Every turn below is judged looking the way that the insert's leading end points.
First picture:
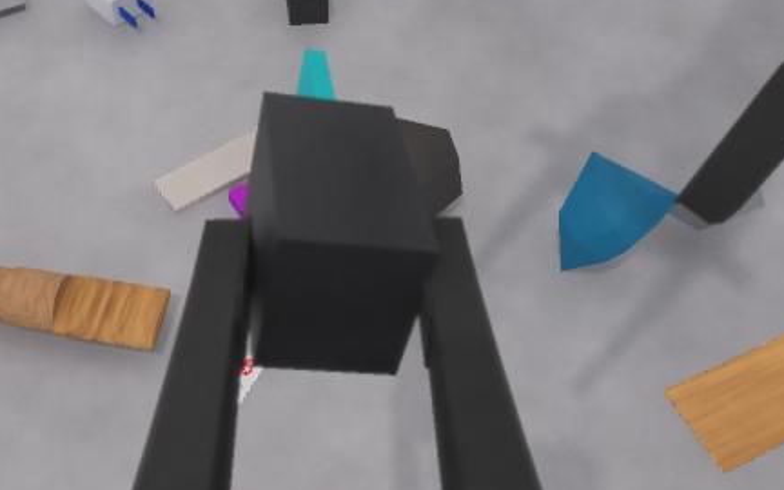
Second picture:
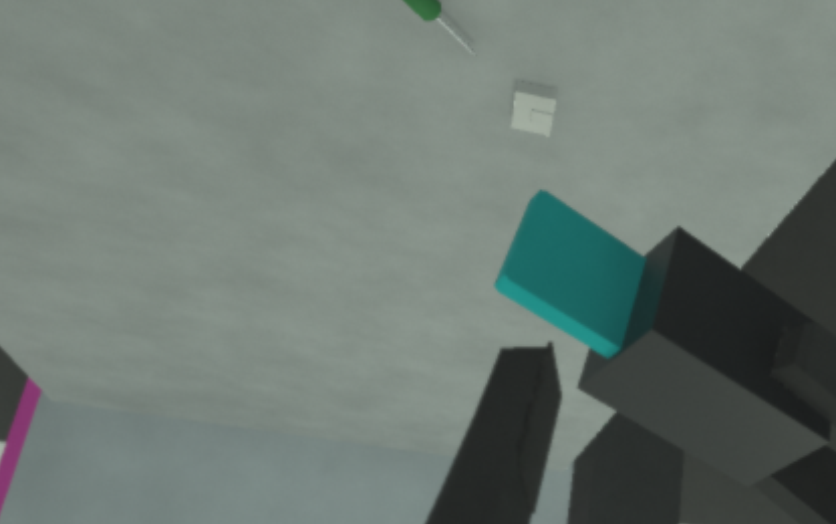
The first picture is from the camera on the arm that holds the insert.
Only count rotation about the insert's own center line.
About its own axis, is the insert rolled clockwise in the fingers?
yes
